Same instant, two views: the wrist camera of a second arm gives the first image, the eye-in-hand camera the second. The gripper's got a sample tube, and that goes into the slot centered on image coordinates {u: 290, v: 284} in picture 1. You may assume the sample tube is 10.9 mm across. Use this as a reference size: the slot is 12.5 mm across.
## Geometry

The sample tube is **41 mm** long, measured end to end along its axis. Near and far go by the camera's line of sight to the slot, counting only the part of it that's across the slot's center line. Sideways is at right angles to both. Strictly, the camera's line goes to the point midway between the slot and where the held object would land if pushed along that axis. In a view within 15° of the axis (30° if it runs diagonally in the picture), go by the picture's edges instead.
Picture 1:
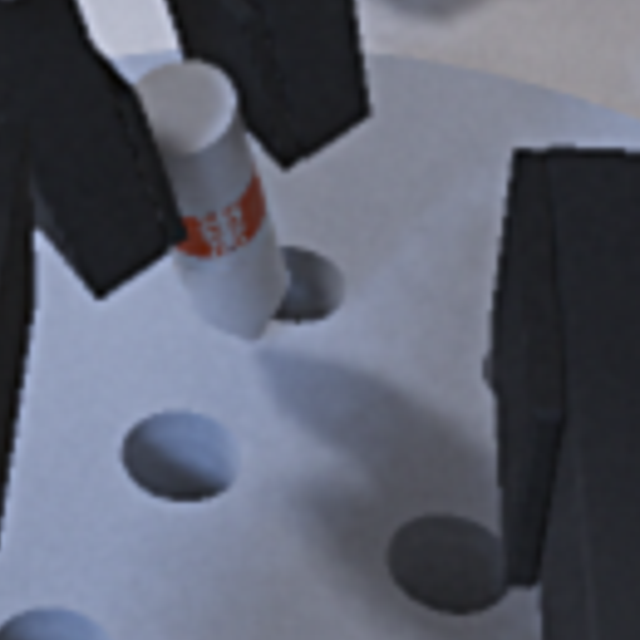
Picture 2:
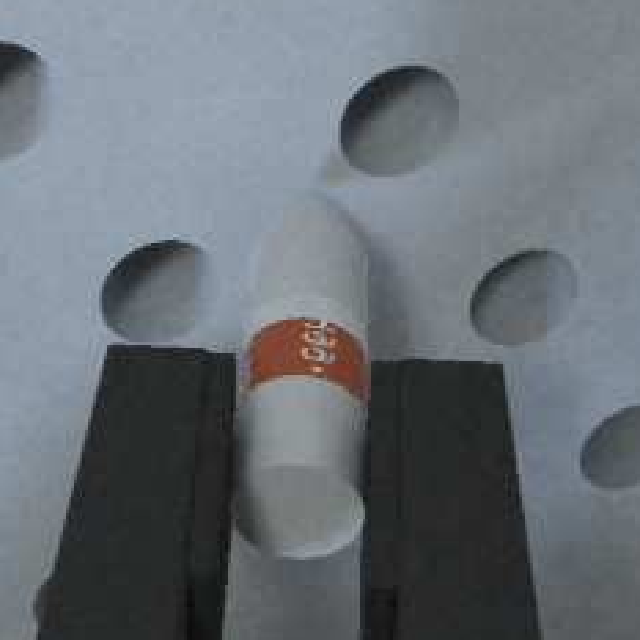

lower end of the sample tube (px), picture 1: [251, 331]
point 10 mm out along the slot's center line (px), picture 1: [299, 216]
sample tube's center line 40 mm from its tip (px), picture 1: [180, 115]
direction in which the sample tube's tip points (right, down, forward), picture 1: [0.22, 0.62, 0.76]
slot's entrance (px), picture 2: [399, 122]
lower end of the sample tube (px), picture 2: [312, 199]
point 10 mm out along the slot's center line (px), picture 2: [437, 175]
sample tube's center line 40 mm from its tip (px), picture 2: [297, 501]
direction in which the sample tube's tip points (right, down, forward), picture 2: [0.09, -0.63, 0.77]
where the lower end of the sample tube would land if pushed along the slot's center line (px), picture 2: [305, 187]
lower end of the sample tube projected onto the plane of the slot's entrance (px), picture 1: [249, 346]
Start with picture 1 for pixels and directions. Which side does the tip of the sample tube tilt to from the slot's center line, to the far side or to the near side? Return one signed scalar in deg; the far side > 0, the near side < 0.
17
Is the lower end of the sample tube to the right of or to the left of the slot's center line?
left
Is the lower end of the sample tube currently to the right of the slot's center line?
no
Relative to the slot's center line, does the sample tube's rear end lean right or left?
left
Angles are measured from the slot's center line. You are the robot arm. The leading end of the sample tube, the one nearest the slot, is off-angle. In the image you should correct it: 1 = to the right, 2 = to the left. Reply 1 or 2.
2
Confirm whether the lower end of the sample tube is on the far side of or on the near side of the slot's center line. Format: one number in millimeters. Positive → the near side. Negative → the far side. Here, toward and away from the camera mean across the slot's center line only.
11
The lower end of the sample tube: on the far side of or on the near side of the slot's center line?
near side
